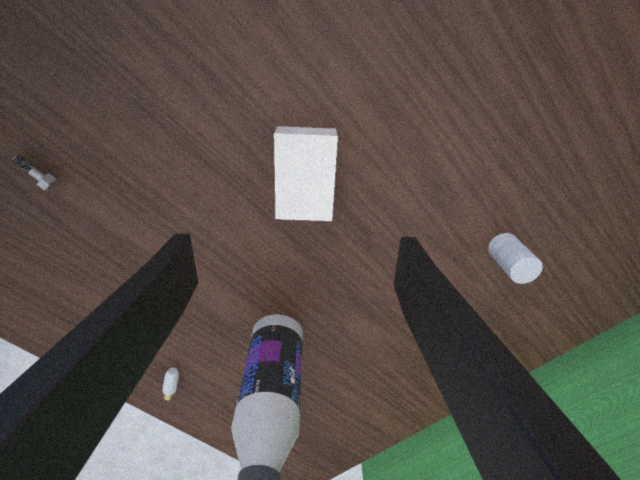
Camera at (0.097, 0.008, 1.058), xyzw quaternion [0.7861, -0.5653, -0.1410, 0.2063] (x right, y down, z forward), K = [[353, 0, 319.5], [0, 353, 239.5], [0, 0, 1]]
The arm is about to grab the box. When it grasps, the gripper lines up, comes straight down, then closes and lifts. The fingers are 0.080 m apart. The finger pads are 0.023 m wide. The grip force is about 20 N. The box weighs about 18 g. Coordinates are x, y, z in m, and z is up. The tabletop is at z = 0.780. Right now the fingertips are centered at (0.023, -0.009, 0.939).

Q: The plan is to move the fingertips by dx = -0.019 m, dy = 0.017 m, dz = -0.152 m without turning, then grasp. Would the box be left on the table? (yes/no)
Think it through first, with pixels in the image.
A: Open fingertips: (226, 169) and (328, 171)
Their height above the table: 0.007 m
Way in: a finger hits the box at (329, 164).
Answer: yes

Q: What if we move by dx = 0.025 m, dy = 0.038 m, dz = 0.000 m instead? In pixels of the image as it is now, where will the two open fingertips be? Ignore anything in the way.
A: (93, 171) and (326, 175)

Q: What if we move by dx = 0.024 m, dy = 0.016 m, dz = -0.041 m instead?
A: (193, 160) and (368, 164)

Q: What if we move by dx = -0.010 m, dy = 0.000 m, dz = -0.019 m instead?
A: (203, 254) and (379, 256)

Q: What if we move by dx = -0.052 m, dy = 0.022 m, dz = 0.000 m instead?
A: (126, 339) and (304, 341)

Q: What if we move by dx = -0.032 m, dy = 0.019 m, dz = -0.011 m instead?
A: (148, 292) and (325, 294)

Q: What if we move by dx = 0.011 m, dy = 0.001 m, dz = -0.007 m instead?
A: (201, 228) and (402, 231)

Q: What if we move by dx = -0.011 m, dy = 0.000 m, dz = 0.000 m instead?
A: (190, 281) and (385, 283)

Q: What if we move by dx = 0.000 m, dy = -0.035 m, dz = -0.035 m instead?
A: (286, 240) and (445, 242)
